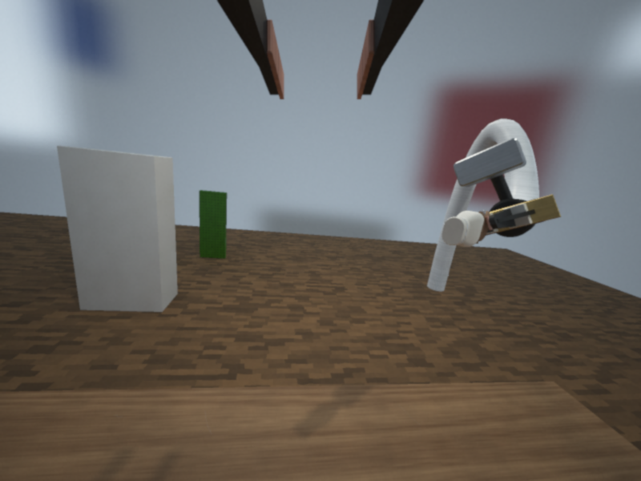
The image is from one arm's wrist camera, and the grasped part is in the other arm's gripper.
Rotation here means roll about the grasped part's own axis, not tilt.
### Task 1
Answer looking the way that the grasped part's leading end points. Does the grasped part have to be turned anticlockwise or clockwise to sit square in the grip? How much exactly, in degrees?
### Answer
Clockwise, 29 deg

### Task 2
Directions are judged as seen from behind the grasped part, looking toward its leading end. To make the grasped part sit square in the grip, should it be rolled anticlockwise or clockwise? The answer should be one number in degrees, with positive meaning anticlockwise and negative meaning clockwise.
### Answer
-29
